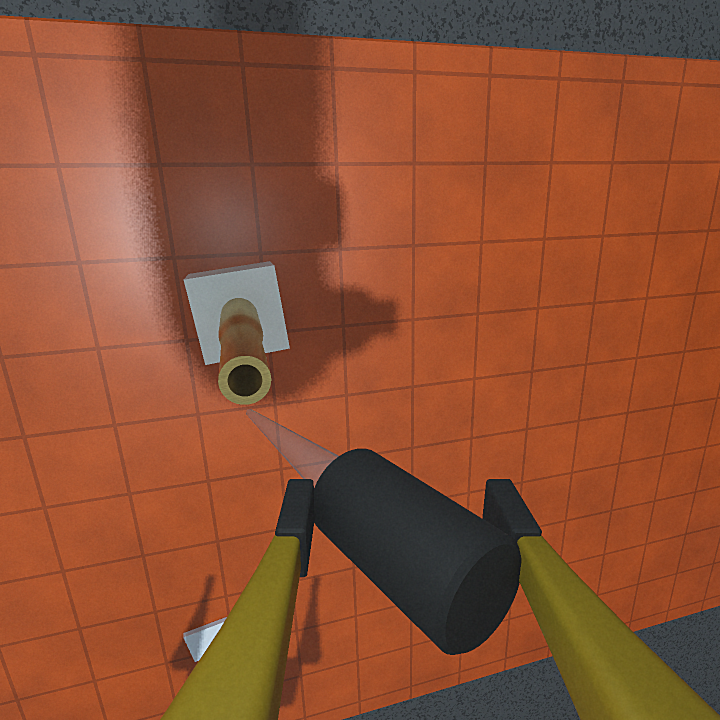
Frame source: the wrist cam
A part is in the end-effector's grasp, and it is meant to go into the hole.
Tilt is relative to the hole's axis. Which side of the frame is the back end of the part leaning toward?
Right

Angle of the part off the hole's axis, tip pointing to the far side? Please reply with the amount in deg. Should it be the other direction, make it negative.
0

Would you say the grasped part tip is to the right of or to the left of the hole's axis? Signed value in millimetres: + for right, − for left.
+0.4

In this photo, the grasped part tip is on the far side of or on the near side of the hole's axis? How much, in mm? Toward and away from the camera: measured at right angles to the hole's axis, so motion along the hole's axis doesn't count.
far side, 0.2 mm

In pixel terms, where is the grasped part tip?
(249, 412)

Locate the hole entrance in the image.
(245, 380)

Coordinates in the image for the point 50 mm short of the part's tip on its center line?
(341, 484)

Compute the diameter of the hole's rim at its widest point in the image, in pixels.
35 px

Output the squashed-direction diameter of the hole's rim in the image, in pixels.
32 px

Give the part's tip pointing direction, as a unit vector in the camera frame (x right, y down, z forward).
[-0.59, -0.23, 0.78]

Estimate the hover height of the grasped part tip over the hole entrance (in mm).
29.7 mm

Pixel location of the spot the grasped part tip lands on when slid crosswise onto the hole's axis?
(247, 411)

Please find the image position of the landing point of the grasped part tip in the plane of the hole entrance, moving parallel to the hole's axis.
(246, 381)
